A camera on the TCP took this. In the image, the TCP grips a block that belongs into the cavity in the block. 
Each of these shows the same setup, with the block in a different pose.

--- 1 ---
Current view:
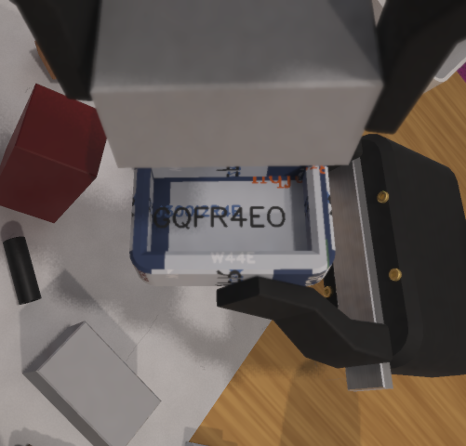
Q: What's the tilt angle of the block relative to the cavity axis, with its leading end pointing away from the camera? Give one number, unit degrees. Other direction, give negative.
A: 0.0

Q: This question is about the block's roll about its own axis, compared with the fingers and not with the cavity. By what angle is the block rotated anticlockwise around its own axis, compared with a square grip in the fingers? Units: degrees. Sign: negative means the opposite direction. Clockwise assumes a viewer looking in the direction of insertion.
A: 8.9

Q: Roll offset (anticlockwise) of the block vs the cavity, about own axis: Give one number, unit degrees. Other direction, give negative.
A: 0.0

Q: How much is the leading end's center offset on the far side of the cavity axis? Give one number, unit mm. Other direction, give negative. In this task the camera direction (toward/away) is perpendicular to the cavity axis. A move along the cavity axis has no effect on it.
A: -0.5
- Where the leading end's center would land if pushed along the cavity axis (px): (228, 205)

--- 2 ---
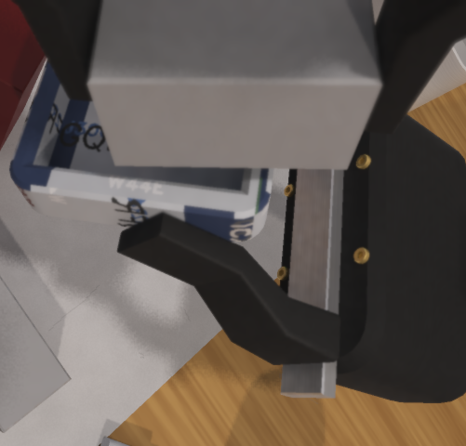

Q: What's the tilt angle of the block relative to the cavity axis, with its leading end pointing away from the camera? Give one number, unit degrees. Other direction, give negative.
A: 0.0

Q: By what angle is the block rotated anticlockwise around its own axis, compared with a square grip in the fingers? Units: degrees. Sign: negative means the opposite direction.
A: 6.9

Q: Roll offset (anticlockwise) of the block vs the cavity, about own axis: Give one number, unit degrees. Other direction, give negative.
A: 6.9

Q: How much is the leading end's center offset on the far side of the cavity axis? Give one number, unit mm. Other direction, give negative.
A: -6.7
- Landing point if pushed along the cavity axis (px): (229, 133)

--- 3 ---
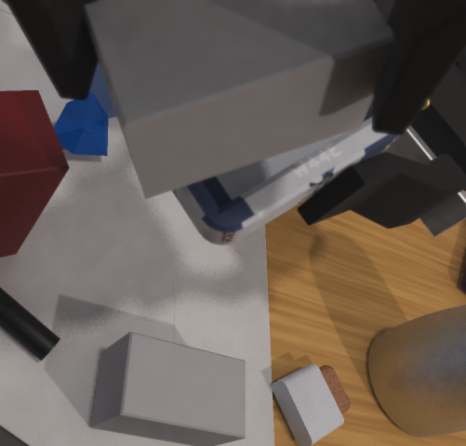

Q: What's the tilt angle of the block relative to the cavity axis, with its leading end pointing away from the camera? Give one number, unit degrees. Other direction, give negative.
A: -5.1

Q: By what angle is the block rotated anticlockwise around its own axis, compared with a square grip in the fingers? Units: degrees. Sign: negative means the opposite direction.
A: 28.7

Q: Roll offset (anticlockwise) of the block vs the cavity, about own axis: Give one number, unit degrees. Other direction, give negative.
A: -12.9

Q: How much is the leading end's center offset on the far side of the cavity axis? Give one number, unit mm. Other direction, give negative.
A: -12.4
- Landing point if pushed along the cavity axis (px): (225, 136)

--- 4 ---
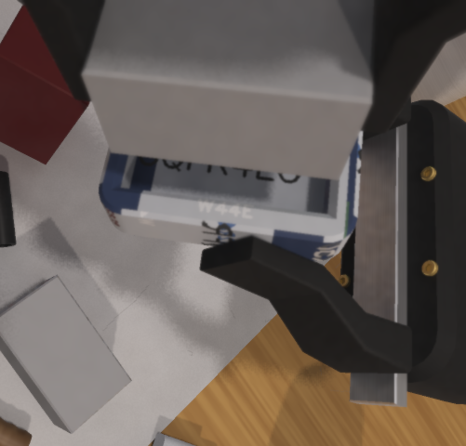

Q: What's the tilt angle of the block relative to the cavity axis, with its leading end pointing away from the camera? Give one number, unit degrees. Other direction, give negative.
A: 0.0

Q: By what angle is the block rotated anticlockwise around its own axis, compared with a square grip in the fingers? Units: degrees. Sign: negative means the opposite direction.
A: 0.0

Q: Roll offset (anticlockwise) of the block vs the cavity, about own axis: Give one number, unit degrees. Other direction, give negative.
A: 0.0

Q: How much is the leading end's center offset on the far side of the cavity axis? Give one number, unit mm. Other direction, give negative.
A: 0.0
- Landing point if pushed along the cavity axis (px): (230, 143)

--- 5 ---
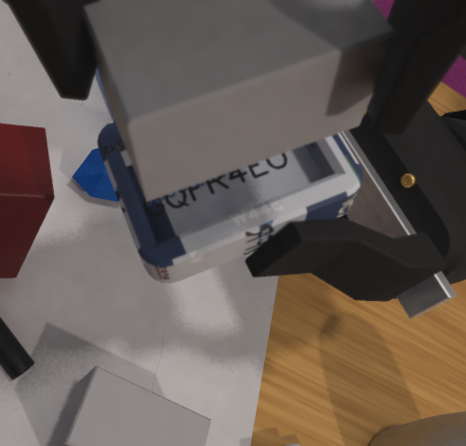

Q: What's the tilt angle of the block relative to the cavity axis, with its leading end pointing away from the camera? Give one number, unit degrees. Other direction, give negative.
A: -0.4

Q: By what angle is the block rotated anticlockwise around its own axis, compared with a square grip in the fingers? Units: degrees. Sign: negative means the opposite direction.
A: 30.7

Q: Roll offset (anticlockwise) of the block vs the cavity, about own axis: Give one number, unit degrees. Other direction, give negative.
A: -0.6

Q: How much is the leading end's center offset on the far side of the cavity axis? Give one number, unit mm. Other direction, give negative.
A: -3.0
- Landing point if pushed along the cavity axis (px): (229, 167)

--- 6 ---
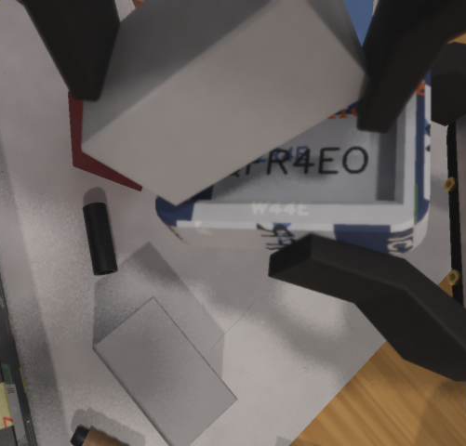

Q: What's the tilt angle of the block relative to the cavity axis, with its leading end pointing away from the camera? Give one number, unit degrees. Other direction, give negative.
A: -8.7

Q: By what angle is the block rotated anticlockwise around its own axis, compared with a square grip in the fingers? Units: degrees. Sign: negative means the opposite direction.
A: 18.6

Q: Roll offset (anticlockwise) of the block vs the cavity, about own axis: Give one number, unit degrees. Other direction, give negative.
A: 18.3

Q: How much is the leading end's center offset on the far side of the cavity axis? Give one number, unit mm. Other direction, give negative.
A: 2.1
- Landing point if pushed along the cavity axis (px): (269, 138)

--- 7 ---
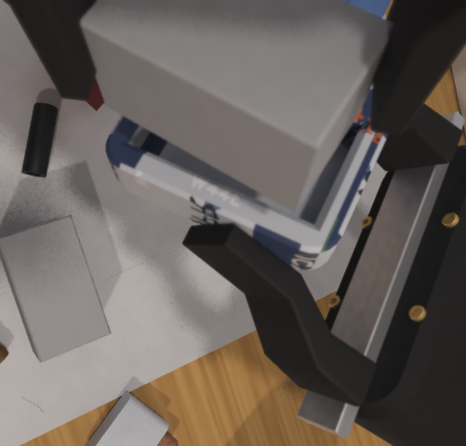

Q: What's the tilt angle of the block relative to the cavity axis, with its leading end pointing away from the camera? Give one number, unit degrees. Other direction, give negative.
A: 1.0

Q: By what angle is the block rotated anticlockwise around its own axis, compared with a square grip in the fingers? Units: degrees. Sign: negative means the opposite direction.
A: -24.0

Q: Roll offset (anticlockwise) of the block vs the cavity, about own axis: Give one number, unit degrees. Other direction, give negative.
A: -6.0

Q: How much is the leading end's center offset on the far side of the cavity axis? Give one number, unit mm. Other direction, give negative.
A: -2.9
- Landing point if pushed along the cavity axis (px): (230, 139)

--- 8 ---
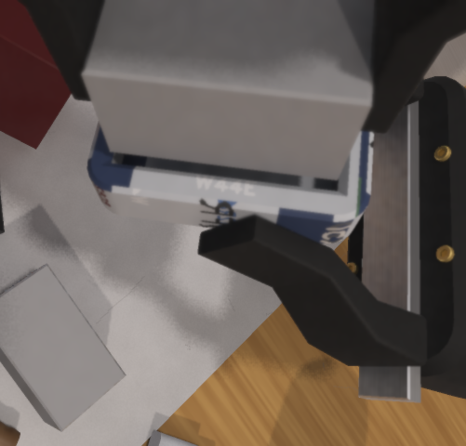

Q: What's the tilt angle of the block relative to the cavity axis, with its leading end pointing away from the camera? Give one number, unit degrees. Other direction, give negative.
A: 0.4

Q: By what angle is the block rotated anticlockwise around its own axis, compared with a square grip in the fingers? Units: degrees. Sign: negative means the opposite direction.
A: 0.0

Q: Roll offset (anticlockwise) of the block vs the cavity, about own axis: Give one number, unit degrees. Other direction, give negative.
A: 0.0

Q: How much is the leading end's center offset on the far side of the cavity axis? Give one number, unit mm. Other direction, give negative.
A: 0.0
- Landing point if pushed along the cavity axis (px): (230, 115)
